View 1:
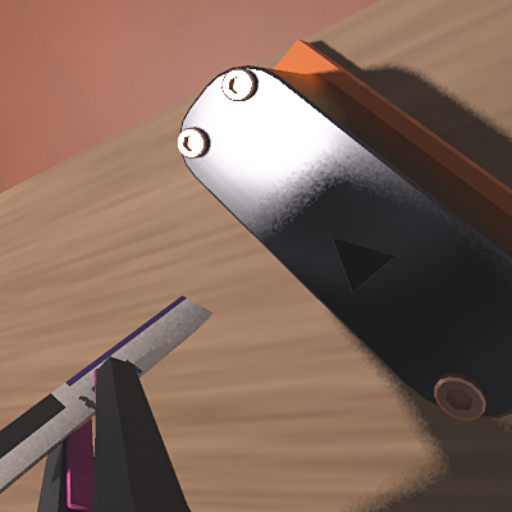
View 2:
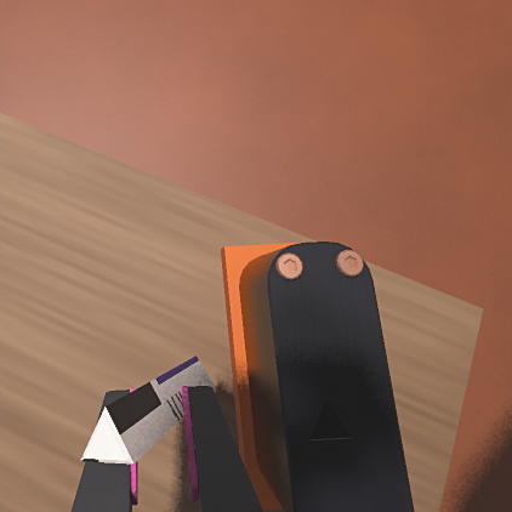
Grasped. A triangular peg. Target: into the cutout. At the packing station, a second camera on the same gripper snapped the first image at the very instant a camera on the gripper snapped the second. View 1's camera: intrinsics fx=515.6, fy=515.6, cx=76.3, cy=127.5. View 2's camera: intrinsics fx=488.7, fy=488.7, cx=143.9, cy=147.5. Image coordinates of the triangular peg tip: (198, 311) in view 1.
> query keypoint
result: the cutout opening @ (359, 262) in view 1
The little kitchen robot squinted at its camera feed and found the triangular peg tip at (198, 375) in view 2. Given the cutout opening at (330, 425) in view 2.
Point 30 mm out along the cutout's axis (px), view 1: (310, 324)
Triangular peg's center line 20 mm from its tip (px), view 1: (128, 367)
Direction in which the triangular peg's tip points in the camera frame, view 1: [0.75, -0.26, 0.61]
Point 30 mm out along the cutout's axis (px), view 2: (394, 473)
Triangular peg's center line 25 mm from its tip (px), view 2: (166, 398)
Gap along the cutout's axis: 2.3 mm
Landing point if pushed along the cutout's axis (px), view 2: (197, 374)
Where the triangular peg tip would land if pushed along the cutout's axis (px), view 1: (203, 307)
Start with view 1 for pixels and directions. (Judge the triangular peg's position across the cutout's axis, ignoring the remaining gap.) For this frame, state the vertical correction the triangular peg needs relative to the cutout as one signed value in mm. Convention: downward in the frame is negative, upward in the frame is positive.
+14.4 mm
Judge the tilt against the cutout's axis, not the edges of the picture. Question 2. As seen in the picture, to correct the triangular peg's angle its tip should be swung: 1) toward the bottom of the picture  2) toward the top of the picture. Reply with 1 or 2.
1
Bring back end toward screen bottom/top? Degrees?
Toward screen top, 13°
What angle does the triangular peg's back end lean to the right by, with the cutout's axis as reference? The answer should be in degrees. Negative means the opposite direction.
-11
